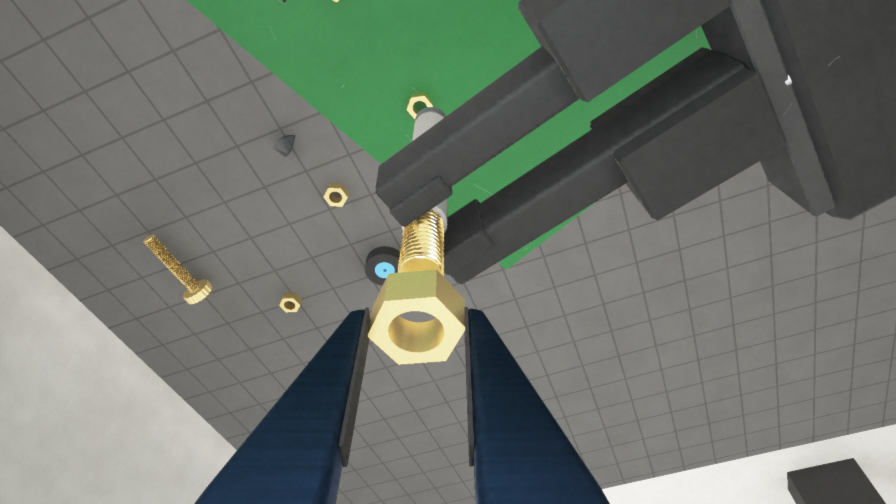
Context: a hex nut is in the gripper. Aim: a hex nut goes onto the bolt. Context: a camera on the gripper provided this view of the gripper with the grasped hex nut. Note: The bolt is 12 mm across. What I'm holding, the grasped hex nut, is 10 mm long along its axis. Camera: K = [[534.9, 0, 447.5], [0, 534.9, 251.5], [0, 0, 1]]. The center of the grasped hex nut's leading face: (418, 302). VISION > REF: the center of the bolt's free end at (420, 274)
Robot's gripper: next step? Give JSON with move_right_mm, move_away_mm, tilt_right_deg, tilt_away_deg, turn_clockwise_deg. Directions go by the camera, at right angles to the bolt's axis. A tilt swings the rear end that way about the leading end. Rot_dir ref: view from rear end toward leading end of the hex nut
{"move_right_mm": 0.0, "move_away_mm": 0.0, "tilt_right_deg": 0, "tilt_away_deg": 0, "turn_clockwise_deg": 0}

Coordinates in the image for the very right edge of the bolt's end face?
(442, 276)

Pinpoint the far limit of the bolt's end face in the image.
(419, 292)

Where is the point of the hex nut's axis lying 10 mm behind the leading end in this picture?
(416, 331)

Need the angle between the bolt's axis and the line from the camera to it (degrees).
37

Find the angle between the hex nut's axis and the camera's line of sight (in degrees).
40

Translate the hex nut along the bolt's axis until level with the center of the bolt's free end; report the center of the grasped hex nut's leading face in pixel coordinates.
(420, 274)

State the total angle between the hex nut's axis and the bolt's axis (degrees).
0
